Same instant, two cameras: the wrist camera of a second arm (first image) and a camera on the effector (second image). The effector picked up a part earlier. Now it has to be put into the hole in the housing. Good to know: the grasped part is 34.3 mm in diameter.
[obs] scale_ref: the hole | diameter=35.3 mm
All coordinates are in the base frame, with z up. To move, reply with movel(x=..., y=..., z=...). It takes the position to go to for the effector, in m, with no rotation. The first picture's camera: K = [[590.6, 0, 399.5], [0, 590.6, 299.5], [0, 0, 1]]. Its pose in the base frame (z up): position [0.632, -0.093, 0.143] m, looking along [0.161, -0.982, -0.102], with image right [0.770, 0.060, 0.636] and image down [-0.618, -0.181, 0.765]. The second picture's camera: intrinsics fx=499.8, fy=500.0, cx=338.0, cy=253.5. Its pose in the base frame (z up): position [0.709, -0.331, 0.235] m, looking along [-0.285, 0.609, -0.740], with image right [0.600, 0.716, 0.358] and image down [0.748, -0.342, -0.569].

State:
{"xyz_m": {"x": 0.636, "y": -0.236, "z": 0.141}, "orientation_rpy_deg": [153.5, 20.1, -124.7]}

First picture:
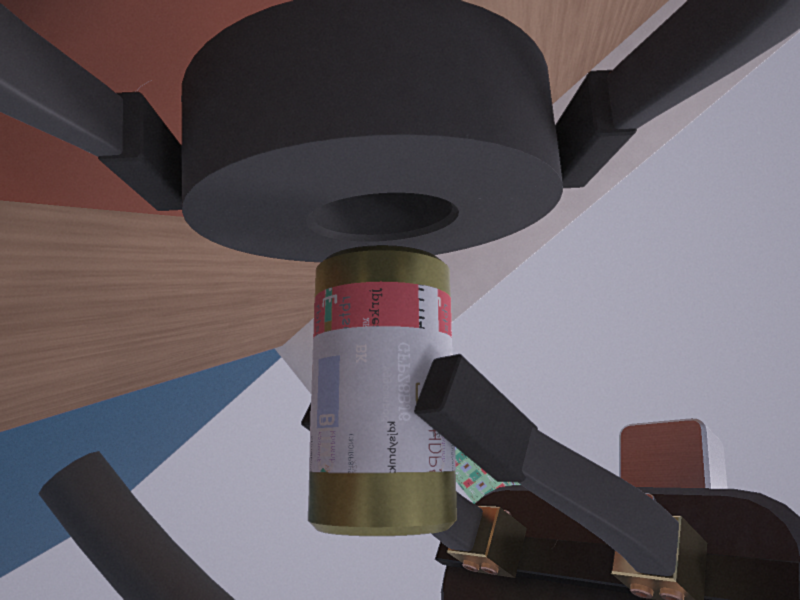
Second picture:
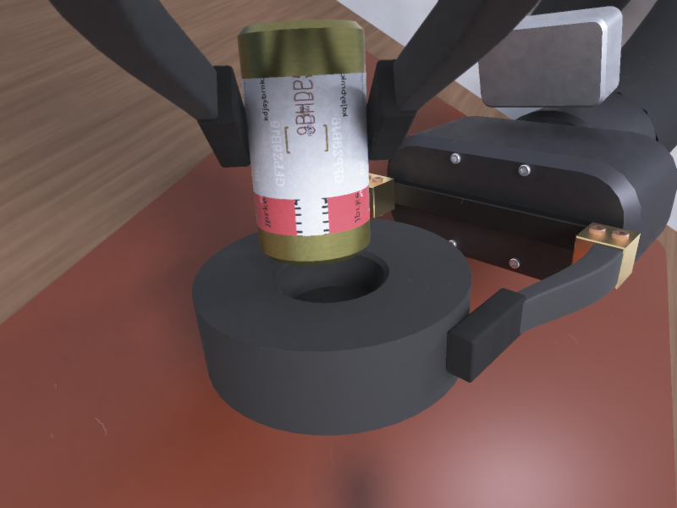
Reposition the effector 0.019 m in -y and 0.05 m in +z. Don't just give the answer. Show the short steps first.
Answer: Now at {"x": 0.636, "y": -0.236, "z": 0.141}
Move by {"x": 0.000, "y": -0.019, "z": 0.050}
x: 0.636 + 0.000 = 0.636
y: -0.236 - 0.019 = -0.255
z: 0.141 + 0.050 = 0.191
Answer: movel(x=0.636, y=-0.255, z=0.191)

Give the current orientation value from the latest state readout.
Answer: [153.5, 20.1, -124.7]

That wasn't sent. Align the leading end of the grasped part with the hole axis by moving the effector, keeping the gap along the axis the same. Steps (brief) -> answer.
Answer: Now at {"x": 0.636, "y": -0.236, "z": 0.141}
Move by {"x": 0.000, "y": 0.005, "z": 0.000}
x: 0.636 + 0.000 = 0.636
y: -0.236 + 0.005 = -0.231
z: 0.141 + 0.000 = 0.141
Answer: movel(x=0.636, y=-0.231, z=0.141)
